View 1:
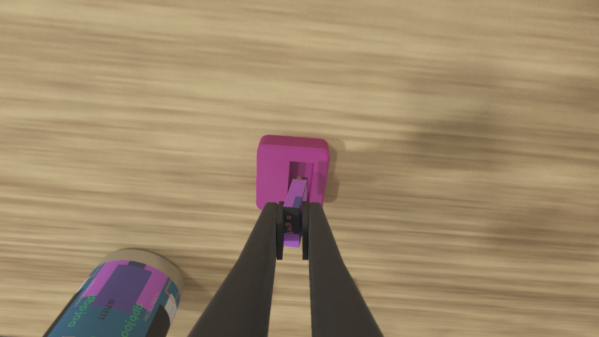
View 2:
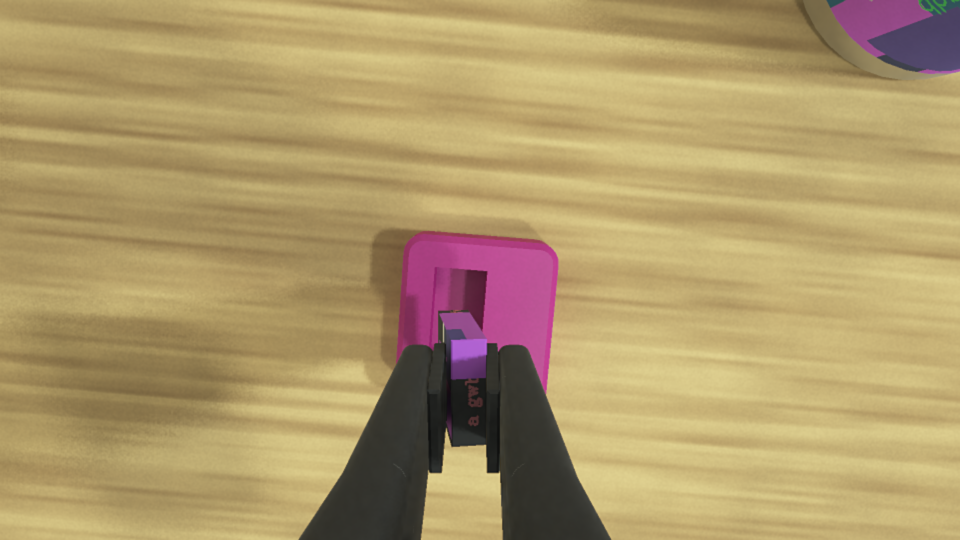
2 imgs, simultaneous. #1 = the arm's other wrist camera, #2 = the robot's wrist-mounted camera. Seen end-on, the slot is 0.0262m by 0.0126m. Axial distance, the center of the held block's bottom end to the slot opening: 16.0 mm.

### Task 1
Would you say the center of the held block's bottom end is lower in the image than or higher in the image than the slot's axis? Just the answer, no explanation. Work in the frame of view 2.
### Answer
Lower
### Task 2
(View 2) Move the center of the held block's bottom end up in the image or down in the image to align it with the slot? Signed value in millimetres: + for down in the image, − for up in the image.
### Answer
-3.8
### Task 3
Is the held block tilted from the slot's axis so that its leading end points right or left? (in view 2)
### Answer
Left
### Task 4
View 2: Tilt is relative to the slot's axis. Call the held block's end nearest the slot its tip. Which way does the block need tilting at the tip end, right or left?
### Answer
Right
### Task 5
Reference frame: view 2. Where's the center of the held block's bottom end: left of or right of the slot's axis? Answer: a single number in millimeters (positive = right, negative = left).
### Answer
-0.4
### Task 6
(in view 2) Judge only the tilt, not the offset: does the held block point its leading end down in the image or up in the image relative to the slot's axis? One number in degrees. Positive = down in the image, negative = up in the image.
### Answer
-2
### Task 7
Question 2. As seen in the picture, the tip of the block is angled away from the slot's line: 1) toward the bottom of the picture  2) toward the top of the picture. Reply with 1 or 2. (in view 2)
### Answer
2
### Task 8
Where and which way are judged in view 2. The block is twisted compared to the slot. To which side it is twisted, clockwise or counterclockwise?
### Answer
Counterclockwise
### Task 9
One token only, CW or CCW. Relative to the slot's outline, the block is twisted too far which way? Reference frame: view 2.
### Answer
CCW
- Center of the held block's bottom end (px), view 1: (300, 195)
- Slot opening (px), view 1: (299, 183)
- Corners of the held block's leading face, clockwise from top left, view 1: (293, 175), (307, 177), (307, 212), (294, 211)
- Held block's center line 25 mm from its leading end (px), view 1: (291, 228)
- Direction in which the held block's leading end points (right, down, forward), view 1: [0.16, -0.46, 0.88]
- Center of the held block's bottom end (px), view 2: (453, 355)
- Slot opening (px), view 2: (456, 323)
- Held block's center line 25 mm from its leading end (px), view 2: (469, 393)
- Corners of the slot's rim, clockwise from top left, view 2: (434, 266), (487, 271), (478, 378), (426, 374)
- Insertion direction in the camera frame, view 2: [-0.01, -0.12, 0.99]
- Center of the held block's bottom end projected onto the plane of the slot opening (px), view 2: (455, 338)
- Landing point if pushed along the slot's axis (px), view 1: (300, 177)
